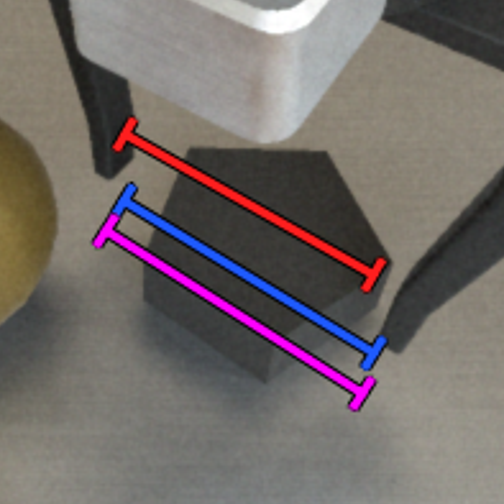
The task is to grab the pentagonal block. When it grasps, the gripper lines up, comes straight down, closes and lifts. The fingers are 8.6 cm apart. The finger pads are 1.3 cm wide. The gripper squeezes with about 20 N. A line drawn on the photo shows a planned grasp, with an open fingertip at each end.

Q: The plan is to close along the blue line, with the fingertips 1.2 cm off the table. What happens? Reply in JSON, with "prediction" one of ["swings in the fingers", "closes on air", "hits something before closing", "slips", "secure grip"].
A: {"prediction": "secure grip"}
